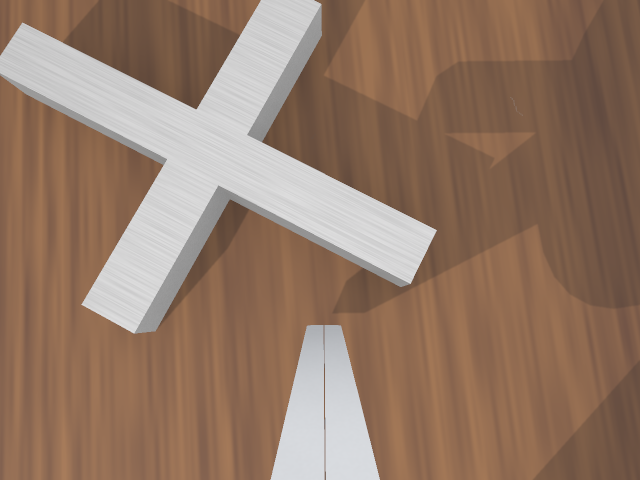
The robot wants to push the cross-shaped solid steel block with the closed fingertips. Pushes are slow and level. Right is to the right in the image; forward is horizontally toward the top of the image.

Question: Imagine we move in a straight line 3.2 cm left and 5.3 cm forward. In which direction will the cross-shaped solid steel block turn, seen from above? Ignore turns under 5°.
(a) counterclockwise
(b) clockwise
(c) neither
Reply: c

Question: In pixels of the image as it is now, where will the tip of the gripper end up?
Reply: (203, 133)

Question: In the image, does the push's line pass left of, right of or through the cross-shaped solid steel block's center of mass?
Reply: Through it
